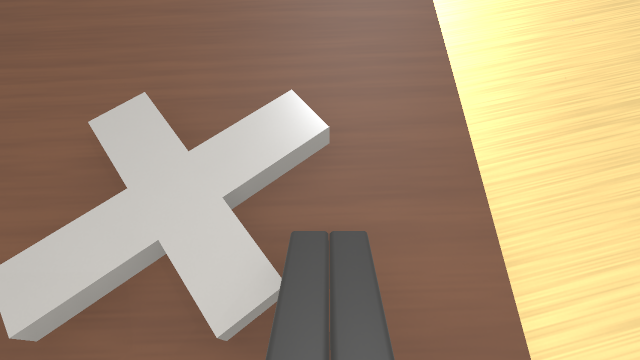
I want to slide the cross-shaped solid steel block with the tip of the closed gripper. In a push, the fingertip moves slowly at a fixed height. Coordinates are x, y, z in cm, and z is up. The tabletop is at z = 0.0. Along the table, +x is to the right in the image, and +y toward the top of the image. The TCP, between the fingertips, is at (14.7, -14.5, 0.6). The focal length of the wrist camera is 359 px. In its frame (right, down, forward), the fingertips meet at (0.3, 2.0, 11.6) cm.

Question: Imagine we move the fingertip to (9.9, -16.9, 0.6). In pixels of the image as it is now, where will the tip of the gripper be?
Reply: (168, 323)

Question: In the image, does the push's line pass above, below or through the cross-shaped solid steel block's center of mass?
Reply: Below it

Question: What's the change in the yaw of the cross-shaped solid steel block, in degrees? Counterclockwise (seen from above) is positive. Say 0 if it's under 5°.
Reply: -42

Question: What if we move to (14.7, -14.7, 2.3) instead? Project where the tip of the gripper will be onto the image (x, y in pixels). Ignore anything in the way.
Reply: (329, 229)

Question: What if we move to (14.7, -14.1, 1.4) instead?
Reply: (329, 221)

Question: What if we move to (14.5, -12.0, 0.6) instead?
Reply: (324, 174)

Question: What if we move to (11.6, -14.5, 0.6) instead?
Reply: (236, 243)

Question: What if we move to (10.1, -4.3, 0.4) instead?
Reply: (227, 31)

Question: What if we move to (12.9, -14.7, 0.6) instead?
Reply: (273, 249)
